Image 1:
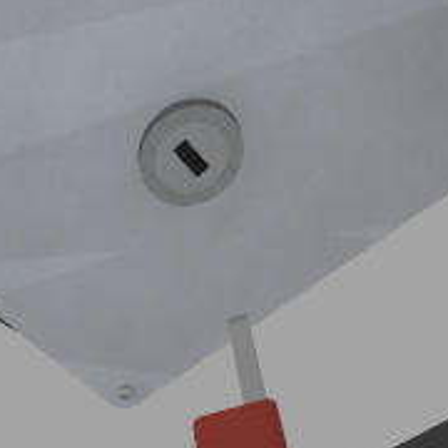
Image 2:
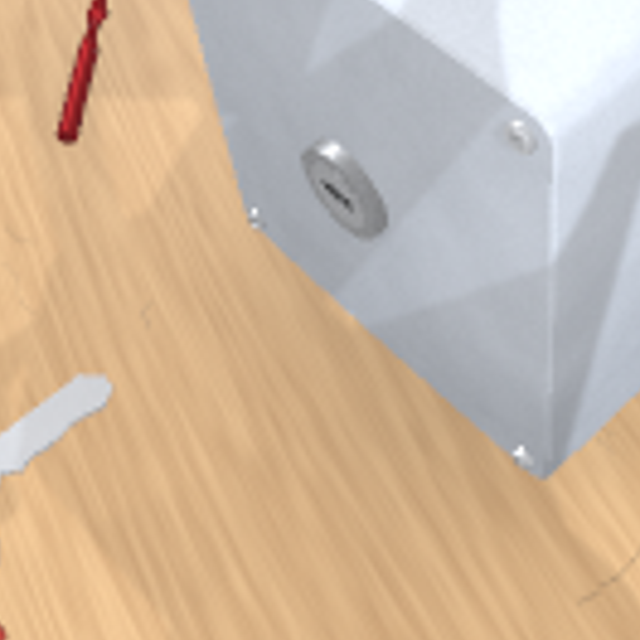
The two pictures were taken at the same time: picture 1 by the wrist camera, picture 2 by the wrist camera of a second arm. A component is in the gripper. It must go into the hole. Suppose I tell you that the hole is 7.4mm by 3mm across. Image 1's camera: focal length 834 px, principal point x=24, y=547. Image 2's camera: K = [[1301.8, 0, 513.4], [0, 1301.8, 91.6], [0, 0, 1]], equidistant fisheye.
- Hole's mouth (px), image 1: x=191, y=158
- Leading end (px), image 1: x=238, y=322
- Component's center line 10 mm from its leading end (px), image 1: x=248, y=368
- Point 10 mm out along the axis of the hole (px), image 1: x=197, y=188
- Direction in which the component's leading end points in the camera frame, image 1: [0.02, -0.80, 0.60]
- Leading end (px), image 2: x=108, y=382
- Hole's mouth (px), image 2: x=337, y=195
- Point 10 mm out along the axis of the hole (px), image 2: x=292, y=229
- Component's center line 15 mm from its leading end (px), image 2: x=34, y=439
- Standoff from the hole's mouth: 49.2 mm
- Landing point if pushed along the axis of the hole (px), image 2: x=340, y=205
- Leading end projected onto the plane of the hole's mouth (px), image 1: x=201, y=147
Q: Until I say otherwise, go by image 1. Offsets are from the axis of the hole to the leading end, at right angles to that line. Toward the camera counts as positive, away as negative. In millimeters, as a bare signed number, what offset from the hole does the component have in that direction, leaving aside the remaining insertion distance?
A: 1.4
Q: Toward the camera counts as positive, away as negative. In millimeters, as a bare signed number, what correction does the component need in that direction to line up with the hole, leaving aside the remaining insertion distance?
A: -1.4
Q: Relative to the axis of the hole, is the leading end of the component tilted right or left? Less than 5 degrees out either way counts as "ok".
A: ok
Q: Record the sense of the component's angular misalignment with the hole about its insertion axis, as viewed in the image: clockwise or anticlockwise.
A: clockwise
